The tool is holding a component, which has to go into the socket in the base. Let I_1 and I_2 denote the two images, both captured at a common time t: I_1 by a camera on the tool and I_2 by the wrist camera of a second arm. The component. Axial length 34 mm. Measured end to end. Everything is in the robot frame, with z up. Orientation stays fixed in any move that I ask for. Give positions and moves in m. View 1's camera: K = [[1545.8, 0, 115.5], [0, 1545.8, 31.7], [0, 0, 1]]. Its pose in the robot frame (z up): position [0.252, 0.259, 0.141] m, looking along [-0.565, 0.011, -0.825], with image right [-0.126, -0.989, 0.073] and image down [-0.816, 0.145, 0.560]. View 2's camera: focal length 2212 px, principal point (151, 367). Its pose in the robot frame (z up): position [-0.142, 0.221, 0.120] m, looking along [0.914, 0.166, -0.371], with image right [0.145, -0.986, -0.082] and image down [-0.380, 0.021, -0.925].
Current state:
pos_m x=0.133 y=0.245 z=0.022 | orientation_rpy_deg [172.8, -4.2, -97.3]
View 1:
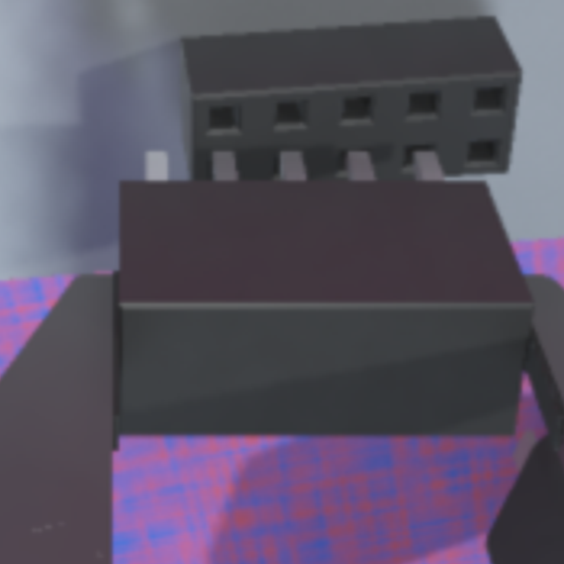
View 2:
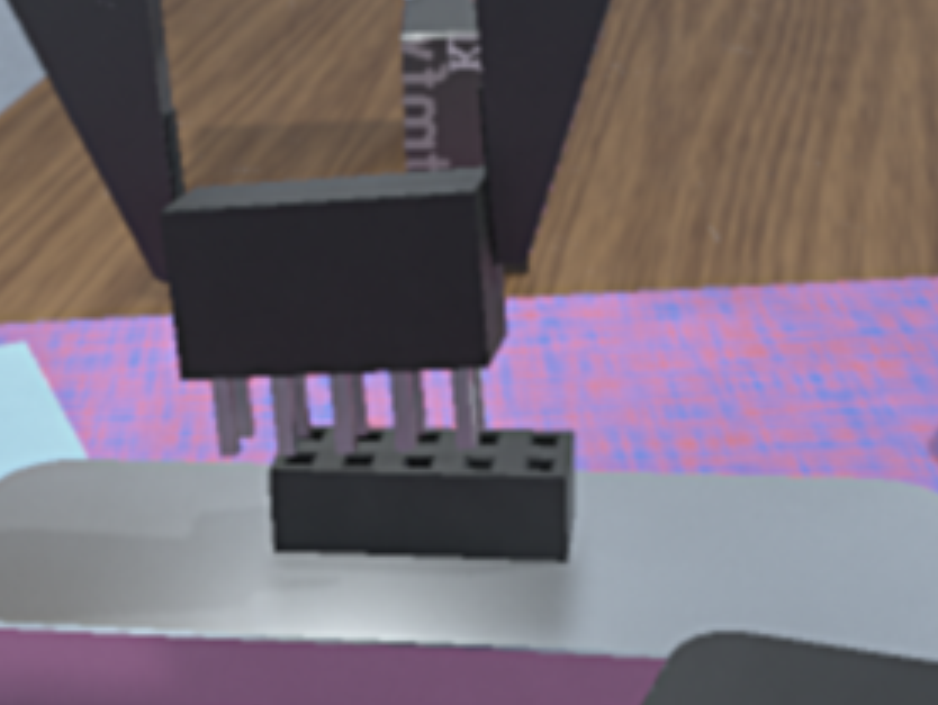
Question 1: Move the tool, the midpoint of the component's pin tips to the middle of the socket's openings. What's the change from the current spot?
x=0.004 y=-0.009 z=-0.003
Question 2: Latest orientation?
[172.8, -4.2, -97.3]
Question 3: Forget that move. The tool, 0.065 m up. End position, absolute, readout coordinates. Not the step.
x=0.133 y=0.245 z=0.087
